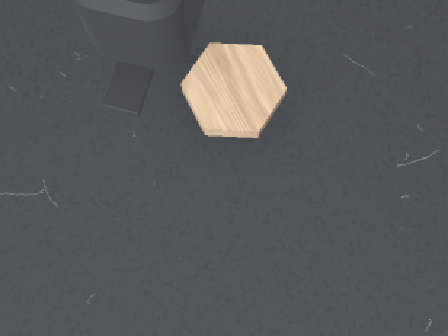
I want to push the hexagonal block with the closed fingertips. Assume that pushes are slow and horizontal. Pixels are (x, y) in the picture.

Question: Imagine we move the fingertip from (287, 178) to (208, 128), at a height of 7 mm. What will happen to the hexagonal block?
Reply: It slides, and turns clockwise by about 20° (seen from above).
